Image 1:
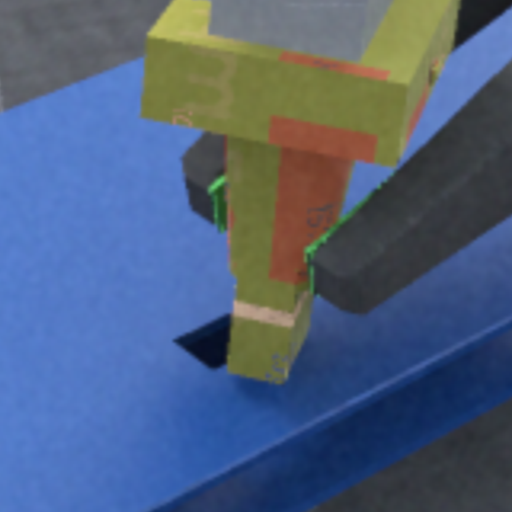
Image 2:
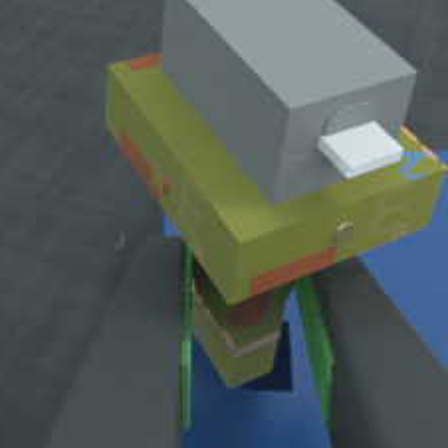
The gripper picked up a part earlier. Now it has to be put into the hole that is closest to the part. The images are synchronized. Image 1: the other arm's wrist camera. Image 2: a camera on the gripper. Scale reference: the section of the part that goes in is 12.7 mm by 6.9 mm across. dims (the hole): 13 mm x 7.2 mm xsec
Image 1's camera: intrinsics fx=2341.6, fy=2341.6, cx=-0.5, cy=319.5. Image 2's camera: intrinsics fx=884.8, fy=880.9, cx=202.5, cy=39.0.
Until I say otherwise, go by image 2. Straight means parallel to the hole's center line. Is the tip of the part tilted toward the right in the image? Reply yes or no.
no

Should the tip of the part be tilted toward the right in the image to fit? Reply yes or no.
yes

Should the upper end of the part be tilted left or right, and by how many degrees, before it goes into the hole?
Left, 4 degrees

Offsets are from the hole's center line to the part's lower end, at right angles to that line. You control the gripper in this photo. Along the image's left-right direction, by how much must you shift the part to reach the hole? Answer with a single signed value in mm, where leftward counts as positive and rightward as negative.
-5.9 mm

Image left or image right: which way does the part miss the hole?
Image left

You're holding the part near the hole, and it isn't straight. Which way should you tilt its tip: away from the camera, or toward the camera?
toward

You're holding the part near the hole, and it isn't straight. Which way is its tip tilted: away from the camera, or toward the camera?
away

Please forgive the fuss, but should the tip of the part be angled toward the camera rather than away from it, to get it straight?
Yes

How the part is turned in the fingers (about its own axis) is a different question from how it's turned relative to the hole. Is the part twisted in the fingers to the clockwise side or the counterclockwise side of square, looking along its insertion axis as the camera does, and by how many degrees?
the counterclockwise side, 29 degrees

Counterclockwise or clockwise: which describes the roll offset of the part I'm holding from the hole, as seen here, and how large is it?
Counterclockwise, 31°.
